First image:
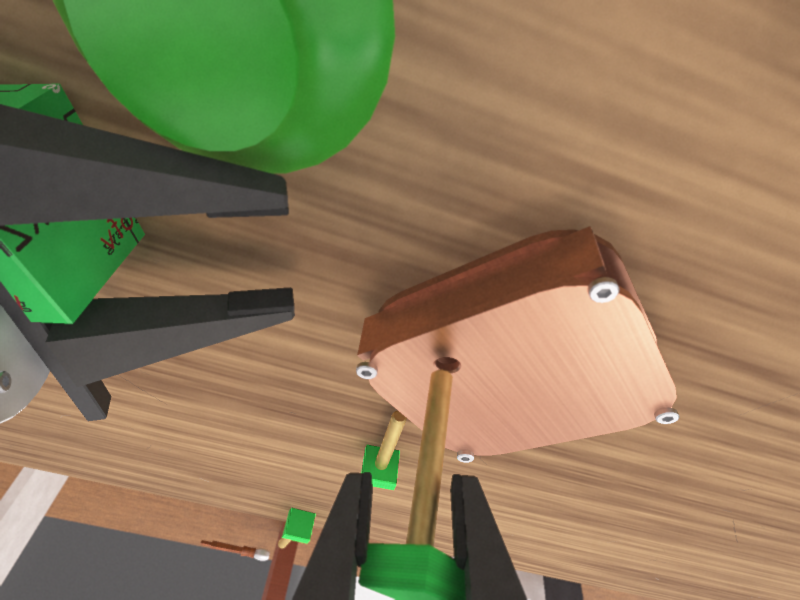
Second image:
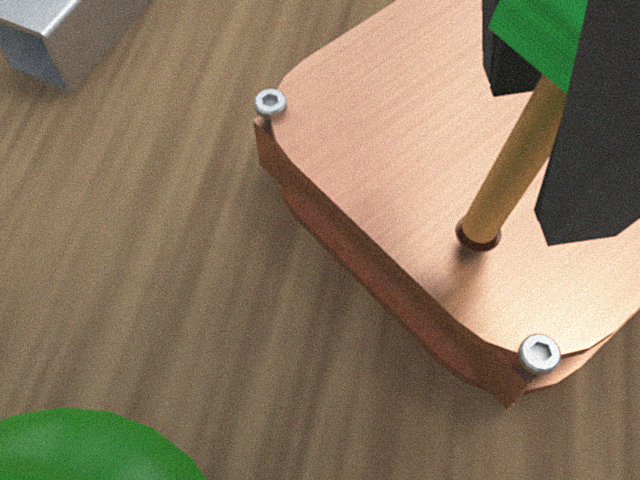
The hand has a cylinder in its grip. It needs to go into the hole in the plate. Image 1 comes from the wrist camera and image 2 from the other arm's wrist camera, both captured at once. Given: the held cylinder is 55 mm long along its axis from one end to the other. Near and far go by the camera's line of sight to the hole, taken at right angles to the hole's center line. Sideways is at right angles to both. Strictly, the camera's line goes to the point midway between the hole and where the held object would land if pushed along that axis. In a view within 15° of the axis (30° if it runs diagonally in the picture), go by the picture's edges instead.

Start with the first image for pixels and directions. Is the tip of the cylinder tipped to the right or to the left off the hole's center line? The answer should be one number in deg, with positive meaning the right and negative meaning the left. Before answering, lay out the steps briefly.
Tip at (442, 373)
50 mm back along its center line: (416, 569)
If it were straight, that would be at (434, 568)
The difference has a component of 18.2 px to the left
At about 4.65 px/mm, that's 18.2 / 4.65 = 3.9 mm
Its back end leans asin(3.9 / 50) = 4° that way, so its tip points to the right
Answer: 4
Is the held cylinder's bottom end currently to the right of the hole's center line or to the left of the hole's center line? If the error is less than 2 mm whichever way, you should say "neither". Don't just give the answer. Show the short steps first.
Tip at (442, 373), hole at (447, 365)
Gap along the axis ≈ 3.9 mm
Pushed straight in, it lands at (442, 363)
Its miss has a component of 4.6 px to the left
Scale that way ≈ 3.39 px/mm
Offset = 4.6 / 3.39 = 1.4 mm
Answer: neither
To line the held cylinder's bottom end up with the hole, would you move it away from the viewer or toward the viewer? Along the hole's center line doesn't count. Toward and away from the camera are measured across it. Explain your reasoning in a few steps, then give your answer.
The first image: tip at (442, 373), hole at (447, 365)
The second image: tip at (478, 228), hole at (478, 232)
Let g be the gap along the axis, d the offset away from the first image's camera, and s the offset to the right in the first image
s ≈ -1.3 mm
In the first image it looks 2.5 mm out along the axis: 0.81 g + 0.59 d = 2.5
In the second image it looks -0.2 mm across the axis (right is positive): 0.84 d - 0.54 s = -0.2
Solving: g = 3.9 mm, d = -1.1 mm
Answer: Away
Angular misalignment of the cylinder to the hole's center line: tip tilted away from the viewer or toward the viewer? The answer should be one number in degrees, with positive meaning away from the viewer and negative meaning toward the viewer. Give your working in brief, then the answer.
Tip at (442, 373)
50 mm back along its center line: (416, 569)
If it were straight, that would be at (434, 568)
The difference has a component of 4.3 px away from the viewer
At about 1.27 px/mm, that's 4.3 / 1.27 = 3.4 mm
Its back end leans asin(3.4 / 50) = 4° that way, so its tip points toward the viewer
Answer: -4
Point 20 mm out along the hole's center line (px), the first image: (445, 426)
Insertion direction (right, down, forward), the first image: [0.10, -0.71, 0.70]
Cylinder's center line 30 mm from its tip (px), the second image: (539, 129)
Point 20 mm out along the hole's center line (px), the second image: (502, 167)
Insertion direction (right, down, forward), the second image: [0.01, 0.49, 0.87]
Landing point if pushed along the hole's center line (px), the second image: (474, 239)
